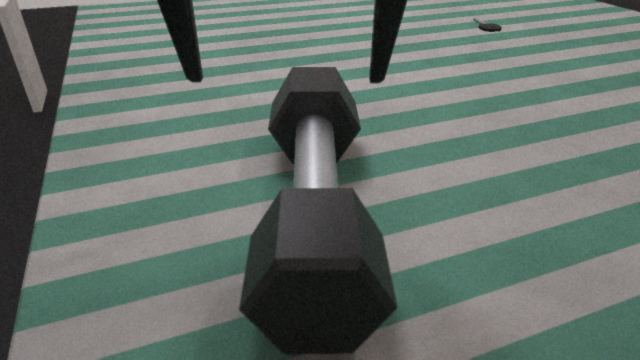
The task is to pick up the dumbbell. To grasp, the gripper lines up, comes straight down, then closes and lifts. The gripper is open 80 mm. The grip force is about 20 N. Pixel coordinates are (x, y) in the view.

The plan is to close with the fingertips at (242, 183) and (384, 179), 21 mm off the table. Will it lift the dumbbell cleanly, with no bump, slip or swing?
Yes
